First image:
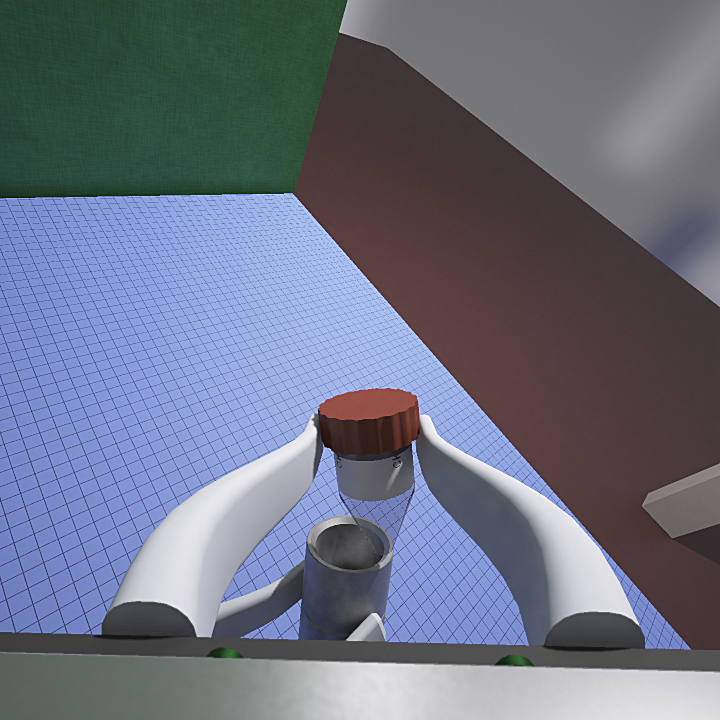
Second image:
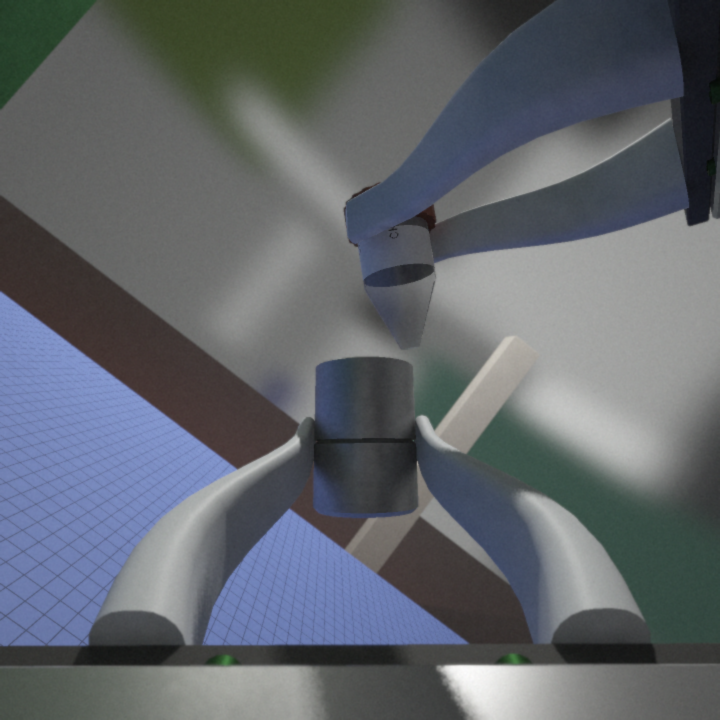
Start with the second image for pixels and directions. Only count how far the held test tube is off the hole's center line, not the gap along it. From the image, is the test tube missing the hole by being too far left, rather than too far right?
No

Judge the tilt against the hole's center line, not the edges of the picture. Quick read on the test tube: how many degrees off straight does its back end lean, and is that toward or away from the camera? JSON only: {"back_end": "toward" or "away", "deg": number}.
{"back_end": "toward", "deg": 9}

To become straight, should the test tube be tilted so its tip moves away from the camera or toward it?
It should be tilted so its tip moves toward the camera.

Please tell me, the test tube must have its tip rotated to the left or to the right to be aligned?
To the left.

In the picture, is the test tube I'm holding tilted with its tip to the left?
No

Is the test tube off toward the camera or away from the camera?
away from the camera

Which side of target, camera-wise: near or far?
Far.
